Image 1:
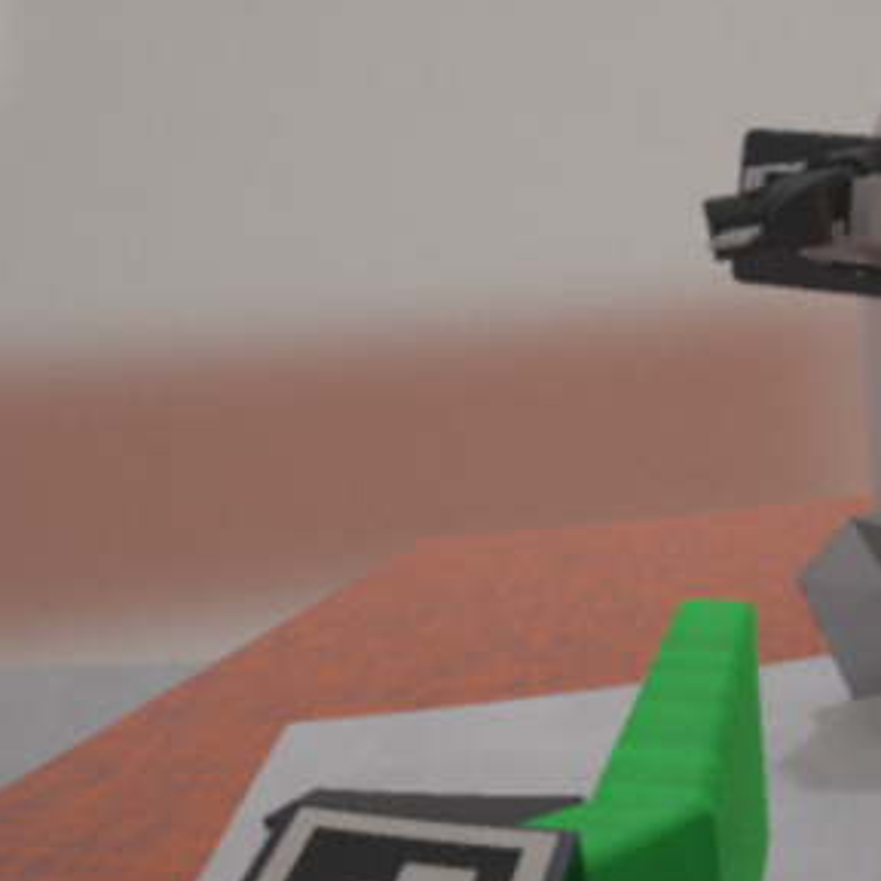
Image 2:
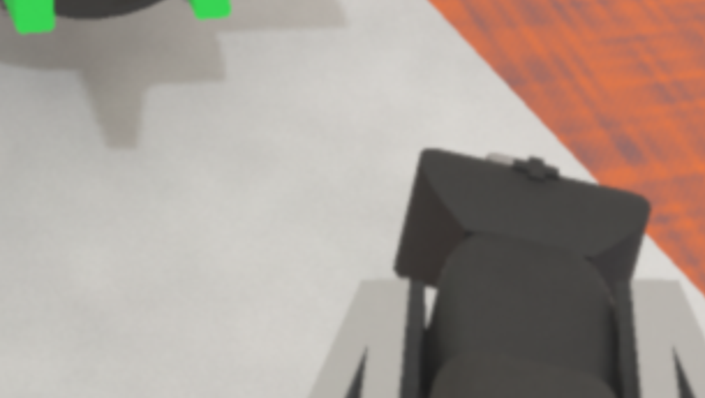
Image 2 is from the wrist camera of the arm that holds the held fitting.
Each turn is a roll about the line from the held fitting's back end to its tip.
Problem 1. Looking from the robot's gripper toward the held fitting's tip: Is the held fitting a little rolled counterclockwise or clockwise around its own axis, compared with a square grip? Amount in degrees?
clockwise, 13.2°

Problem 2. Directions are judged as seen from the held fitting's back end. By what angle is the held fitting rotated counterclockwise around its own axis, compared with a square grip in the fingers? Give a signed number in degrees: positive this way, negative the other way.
-13.2

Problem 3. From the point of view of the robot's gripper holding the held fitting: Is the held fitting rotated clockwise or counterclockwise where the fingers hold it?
clockwise

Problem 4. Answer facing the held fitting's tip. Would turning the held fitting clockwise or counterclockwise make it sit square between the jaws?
clockwise
